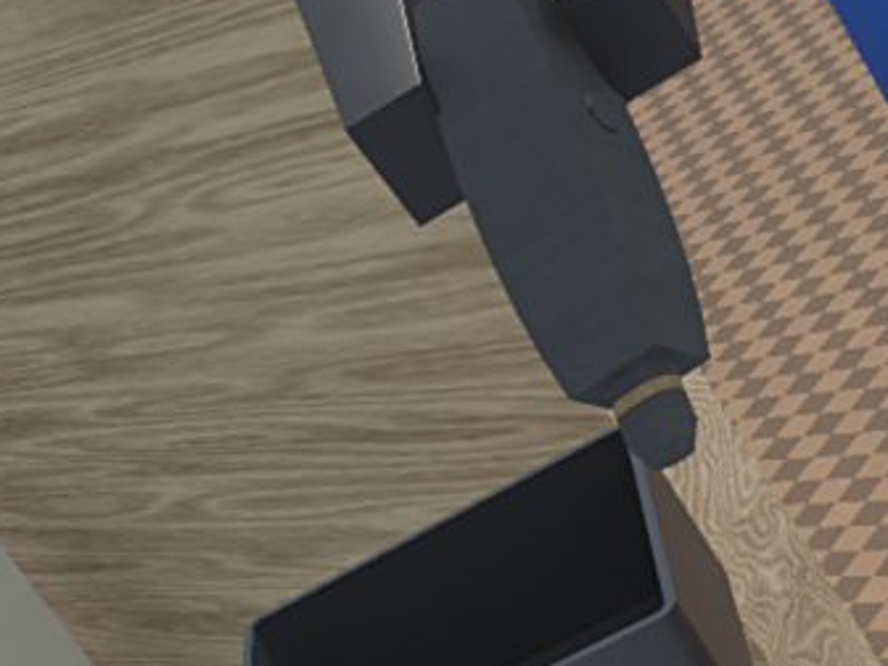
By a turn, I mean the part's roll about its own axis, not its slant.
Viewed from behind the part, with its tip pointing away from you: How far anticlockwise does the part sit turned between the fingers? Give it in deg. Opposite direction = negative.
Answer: -15.3
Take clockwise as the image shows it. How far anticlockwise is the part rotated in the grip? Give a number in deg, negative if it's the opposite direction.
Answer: 15.3
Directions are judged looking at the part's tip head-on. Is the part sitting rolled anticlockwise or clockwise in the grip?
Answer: Anticlockwise
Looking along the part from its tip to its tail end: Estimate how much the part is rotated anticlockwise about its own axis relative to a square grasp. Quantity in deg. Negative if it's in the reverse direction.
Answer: 15.3
